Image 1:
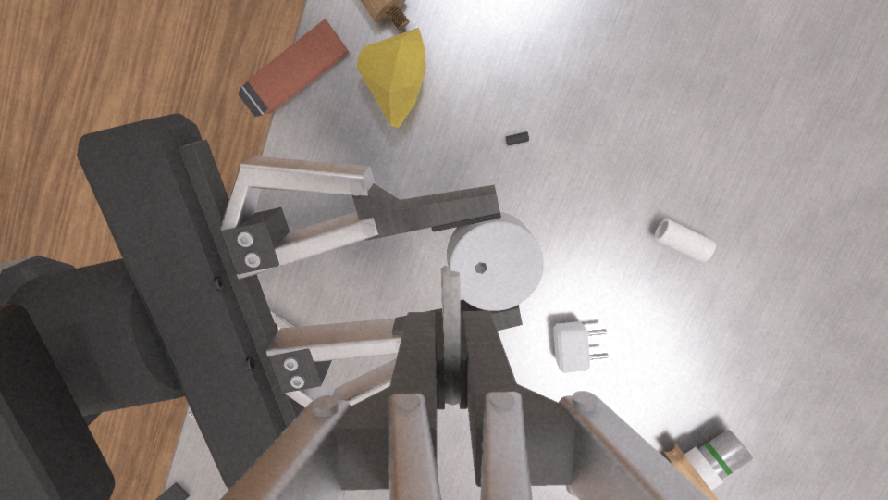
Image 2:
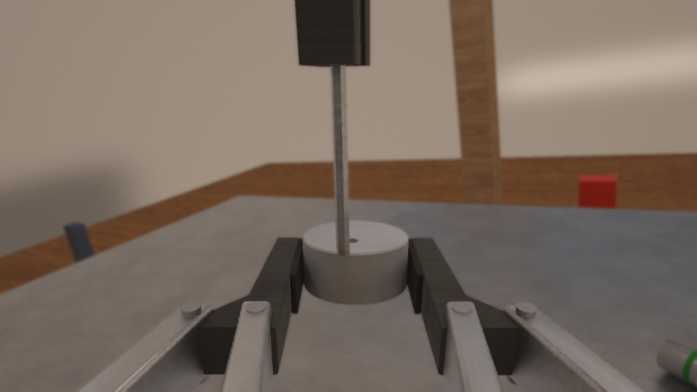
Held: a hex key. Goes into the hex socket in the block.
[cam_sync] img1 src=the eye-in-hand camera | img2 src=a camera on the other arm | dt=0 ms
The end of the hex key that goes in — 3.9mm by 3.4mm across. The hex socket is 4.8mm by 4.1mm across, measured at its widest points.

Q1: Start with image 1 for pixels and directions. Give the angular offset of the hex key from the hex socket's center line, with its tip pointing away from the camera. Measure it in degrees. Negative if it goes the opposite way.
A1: +1
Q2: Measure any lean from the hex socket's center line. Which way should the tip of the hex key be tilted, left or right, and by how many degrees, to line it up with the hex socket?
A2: Left, 3 degrees
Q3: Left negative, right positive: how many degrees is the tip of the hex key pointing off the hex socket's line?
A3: 3°
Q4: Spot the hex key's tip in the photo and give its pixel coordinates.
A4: (445, 270)
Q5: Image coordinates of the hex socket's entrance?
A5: (481, 268)
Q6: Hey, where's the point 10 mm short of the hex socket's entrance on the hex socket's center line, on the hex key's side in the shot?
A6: (484, 278)
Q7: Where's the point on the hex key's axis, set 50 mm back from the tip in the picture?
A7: (449, 333)
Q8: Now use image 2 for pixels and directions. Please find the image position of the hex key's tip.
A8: (343, 254)
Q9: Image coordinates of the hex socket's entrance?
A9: (351, 240)
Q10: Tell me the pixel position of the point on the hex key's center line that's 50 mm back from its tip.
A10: (338, 69)
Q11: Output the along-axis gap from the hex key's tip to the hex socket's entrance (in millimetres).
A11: 0.2 mm
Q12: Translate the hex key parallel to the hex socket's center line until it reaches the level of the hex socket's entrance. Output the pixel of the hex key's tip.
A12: (343, 254)
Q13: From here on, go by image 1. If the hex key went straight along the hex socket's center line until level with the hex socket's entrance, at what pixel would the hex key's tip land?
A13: (445, 270)
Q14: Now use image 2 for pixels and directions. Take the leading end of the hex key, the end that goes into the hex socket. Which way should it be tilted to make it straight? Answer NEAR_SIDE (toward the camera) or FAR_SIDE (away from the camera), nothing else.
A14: NEAR_SIDE
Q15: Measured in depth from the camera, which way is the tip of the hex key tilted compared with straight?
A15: Away from the camera
